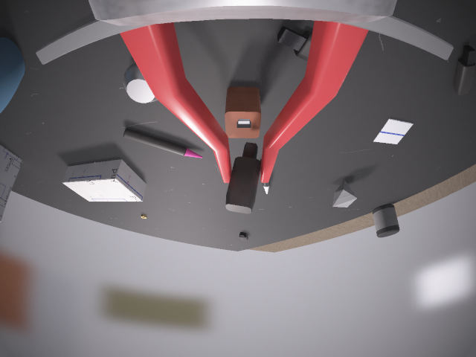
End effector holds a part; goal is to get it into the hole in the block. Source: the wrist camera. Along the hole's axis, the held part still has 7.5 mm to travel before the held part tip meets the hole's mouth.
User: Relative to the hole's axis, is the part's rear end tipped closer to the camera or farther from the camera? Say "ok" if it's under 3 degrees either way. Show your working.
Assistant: If it were straight, the part would be seen about 52° from end-on
It's seen about 52° from end-on
Its rear end leans 52 - 52 = 0°
Answer: ok

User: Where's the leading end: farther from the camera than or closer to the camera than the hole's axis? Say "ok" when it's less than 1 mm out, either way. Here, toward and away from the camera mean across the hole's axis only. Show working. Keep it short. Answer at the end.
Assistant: Leading end at (251, 146), hole at (244, 123)
Gap along the axis ≈ 7.5 mm
Pushed straight in, it lands at (251, 136)
Its miss has a component of 13.5 px farther from the camera
Scale that way ≈ 1.12 px/mm
Offset = 13.5 / 1.12 = 12.1 mm
Answer: farther

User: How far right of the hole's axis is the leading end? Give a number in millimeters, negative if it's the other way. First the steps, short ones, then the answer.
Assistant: Leading end at (251, 146), hole at (244, 123)
Gap along the axis ≈ 7.5 mm
Pushed straight in, it lands at (251, 136)
Its miss has a component of 6.8 px right
Scale that way ≈ 1.68 px/mm
Offset = 6.8 / 1.68 = 4.0 mm
Answer: +4.0

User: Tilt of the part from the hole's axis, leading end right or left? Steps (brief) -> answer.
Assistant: Leading end at (251, 146)
30 mm back along its center line: (242, 190)
If it were straight, that would be at (252, 191)
The difference has a component of 9.9 px left
At about 1.91 px/mm, that's 9.9 / 1.91 = 5.2 mm
Its rear end leans asin(5.2 / 30) = 10° that way, so its leading end points right
Answer: right
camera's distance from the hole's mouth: 12.2 cm
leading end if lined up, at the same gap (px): (244, 133)
